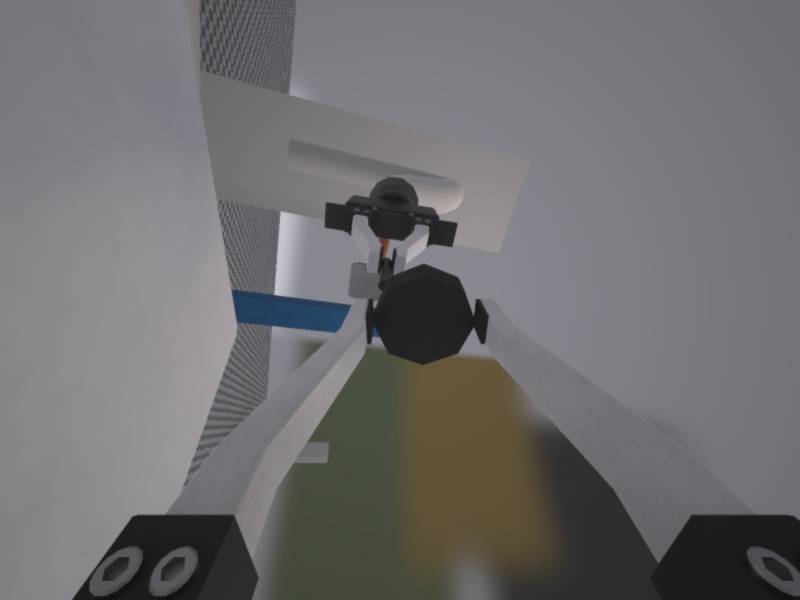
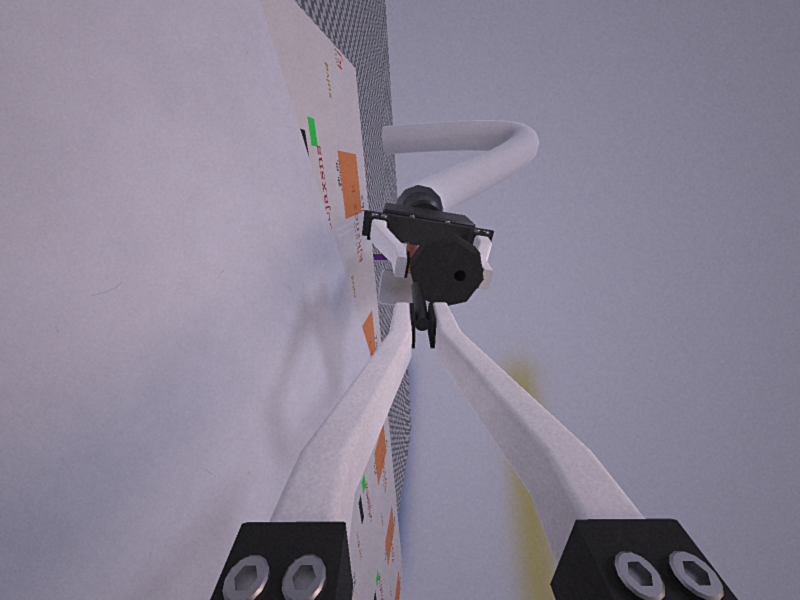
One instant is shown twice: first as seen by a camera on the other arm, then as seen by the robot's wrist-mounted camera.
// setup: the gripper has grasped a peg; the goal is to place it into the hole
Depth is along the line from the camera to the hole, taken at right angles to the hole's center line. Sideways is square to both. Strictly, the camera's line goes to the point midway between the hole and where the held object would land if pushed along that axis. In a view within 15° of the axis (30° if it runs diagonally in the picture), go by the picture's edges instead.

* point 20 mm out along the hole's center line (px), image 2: (466, 289)
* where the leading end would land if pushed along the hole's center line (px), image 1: (381, 303)
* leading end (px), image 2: (416, 287)
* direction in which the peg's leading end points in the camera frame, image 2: [-0.01, -0.42, 0.91]
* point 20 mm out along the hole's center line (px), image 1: (433, 290)
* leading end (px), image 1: (383, 285)
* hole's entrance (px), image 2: (459, 276)

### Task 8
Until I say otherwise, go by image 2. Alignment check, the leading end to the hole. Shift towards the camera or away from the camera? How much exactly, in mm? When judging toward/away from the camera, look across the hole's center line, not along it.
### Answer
10.9 mm away

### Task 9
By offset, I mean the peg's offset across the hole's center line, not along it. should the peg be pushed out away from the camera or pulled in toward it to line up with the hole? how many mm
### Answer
pushed out away from the camera, 10.9 mm
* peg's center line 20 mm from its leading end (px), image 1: (385, 272)
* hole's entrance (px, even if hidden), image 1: (437, 307)
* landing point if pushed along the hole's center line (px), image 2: (414, 273)

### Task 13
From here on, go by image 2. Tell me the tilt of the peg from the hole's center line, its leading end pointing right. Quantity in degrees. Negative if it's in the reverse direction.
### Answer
0.0
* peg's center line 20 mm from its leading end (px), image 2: (419, 304)

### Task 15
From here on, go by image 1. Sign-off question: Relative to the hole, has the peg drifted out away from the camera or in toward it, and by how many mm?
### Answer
In toward the camera, 4.1 mm
